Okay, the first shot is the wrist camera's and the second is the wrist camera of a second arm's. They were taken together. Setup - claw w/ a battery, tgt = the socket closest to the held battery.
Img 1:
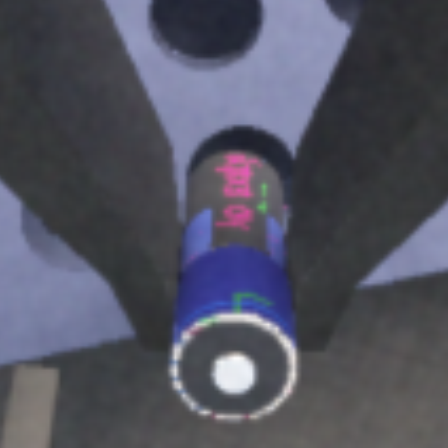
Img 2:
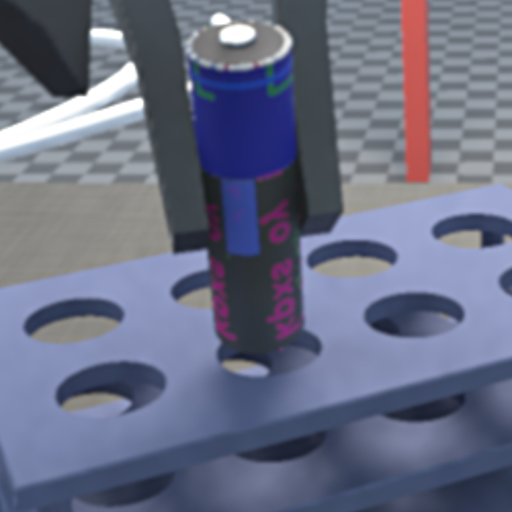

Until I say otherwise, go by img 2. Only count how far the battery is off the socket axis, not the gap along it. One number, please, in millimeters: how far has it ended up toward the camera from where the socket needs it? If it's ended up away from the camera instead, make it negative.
+1.3 mm
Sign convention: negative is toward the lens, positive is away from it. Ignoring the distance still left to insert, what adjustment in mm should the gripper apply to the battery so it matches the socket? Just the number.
1.3
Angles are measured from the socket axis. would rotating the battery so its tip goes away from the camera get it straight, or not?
no
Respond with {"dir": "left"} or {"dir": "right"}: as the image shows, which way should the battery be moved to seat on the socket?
{"dir": "right"}
